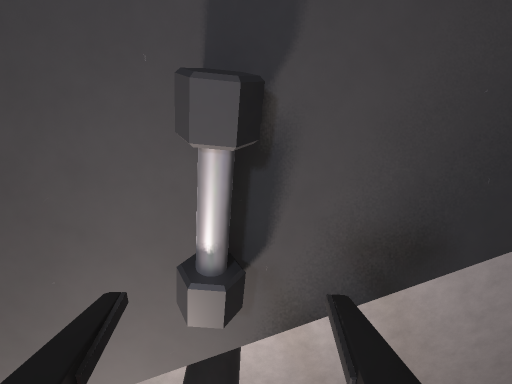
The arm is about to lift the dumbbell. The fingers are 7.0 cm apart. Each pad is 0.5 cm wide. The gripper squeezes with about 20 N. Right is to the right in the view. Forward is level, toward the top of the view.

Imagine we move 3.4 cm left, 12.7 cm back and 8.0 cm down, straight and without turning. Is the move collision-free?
Yes

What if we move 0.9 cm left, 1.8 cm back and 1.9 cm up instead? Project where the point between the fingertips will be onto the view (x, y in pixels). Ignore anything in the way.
(195, 383)
